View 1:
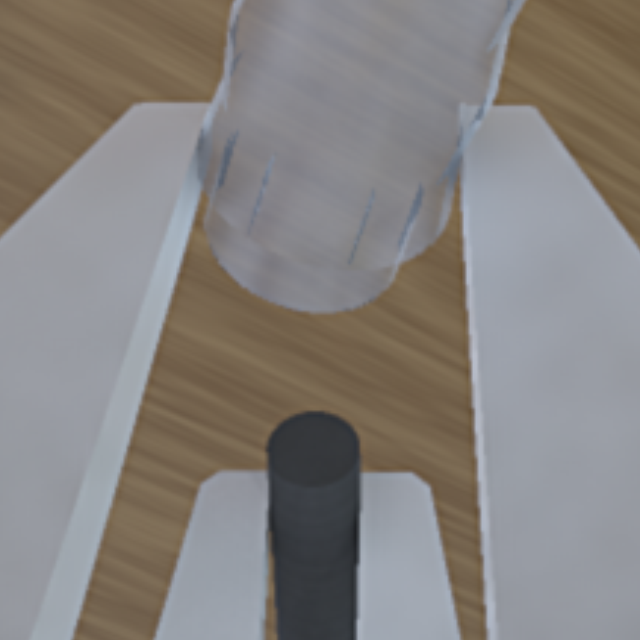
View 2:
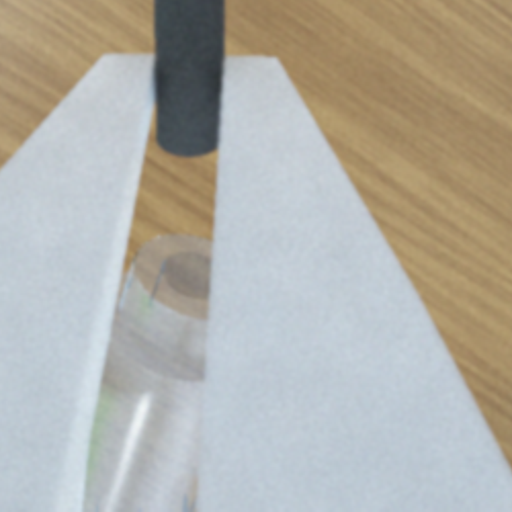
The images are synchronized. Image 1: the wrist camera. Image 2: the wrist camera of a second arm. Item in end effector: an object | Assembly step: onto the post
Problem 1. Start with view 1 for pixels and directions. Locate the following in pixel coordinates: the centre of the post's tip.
[313, 448]
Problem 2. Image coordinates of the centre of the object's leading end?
[302, 238]
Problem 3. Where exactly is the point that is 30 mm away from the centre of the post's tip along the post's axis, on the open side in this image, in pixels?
[304, 215]
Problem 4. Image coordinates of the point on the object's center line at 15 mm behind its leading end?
[342, 114]
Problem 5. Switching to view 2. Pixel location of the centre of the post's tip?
[189, 137]
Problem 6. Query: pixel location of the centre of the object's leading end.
[194, 275]
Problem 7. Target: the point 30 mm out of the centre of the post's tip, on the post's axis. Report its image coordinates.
[190, 319]
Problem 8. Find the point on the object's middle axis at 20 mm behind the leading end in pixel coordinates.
[160, 380]
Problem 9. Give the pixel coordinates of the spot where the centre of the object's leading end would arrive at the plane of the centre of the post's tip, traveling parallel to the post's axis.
[194, 126]
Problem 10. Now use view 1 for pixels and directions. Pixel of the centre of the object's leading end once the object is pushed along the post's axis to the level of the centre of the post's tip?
[309, 425]
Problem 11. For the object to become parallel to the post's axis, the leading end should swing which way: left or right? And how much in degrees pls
15 degrees right
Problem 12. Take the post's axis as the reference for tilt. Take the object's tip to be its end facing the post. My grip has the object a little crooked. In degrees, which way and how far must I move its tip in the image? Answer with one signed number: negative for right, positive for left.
-15°
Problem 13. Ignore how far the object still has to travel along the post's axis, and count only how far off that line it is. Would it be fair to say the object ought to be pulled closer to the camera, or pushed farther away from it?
pulled
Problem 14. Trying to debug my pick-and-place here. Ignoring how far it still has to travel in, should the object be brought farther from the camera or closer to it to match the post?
Closer
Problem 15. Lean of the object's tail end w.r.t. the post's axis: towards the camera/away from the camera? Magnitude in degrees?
1 degree towards
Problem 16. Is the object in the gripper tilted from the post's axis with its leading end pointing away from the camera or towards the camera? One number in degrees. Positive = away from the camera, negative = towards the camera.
1
